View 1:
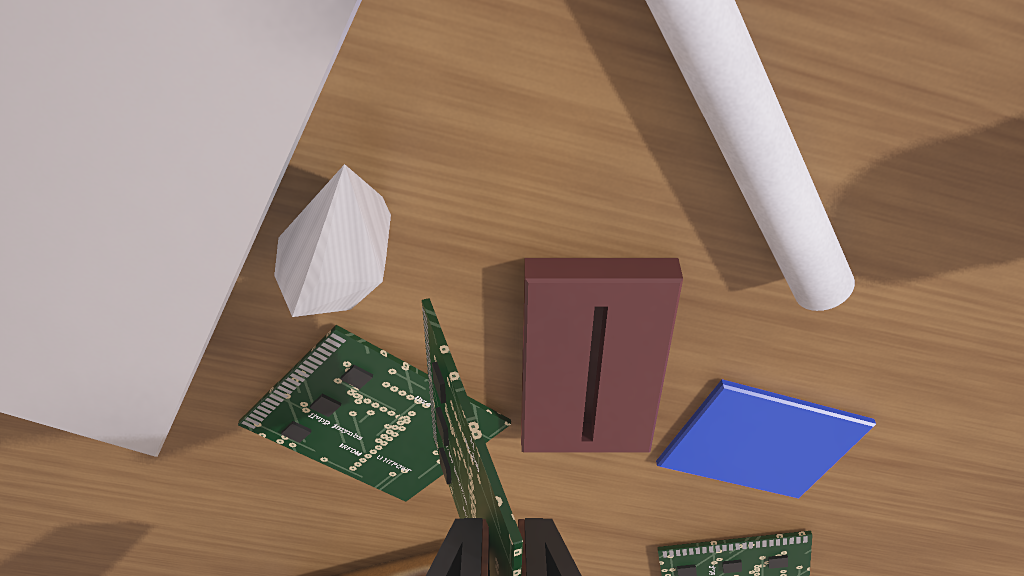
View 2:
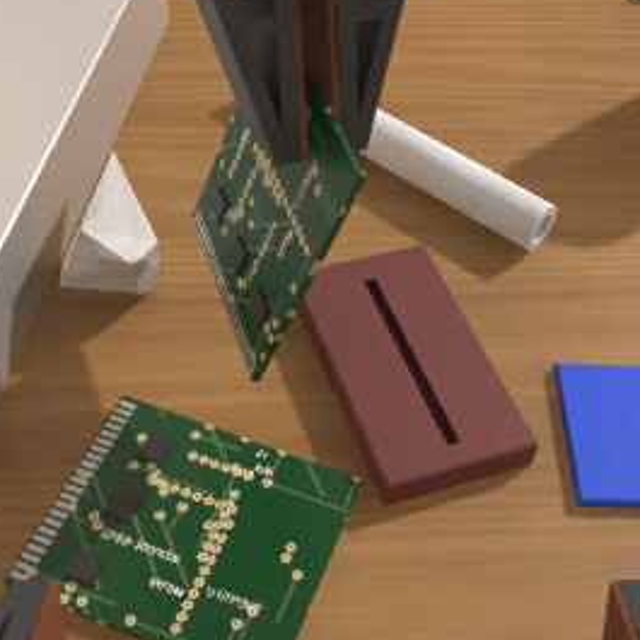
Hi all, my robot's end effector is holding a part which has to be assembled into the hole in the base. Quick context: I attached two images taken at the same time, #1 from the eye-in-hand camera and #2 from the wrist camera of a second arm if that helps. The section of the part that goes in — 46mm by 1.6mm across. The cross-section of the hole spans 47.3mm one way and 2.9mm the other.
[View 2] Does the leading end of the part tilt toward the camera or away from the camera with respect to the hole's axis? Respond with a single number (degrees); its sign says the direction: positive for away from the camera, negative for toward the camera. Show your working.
If it were straight, the part would be seen about 42° from end-on
It's seen about 48° from end-on
Its rear end leans 48 - 42 = 6° away from the camera, so its leading end points toward the camera
So: -6
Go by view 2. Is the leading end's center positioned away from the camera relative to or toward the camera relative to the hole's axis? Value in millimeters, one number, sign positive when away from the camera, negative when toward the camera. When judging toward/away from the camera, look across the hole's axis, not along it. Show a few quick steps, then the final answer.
View 2: leading end at [223, 294], hole at [409, 356]
View 1: leading end at [431, 374], hole at [593, 379]
Let g be the gap along the axis, d the offset away from view 2's camera, and s the offset to the right in view 2
s ≈ -40.1 mm
In view 2 it looks 5.7 mm out along the axis: 0.64 g + 0.76 d + 0.1 s = 5.7
In view 1 it looks -4.1 mm out along the axis: 0.75 g - 0.57 d + 0.34 s = -4.1
Solving: g = 13.7 mm, d = 1.3 mm
So: 1.3
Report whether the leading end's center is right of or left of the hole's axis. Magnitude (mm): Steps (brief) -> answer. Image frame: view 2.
Leading end at [223, 294], hole at [409, 356]
Gap along the axis ≈ 13.6 mm
Pushed straight in, it lands at [224, 337]
Its miss has a component of 185.4 px left
Scale that way ≈ 4.63 px/mm
Offset = 185.4 / 4.63 = 40.0 mm
So: left, 40.0 mm
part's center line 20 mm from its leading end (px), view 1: [458, 450]
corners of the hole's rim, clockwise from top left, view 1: [594, 306], [608, 306], [592, 441], [581, 441]
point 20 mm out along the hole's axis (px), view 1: [600, 448]
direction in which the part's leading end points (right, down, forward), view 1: [-0.32, -0.67, 0.67]
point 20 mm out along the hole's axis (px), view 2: [420, 294]
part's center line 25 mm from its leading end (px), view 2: [263, 207]
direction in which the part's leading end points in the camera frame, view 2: [-0.37, 0.68, 0.63]
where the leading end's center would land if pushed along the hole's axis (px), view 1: [435, 328]
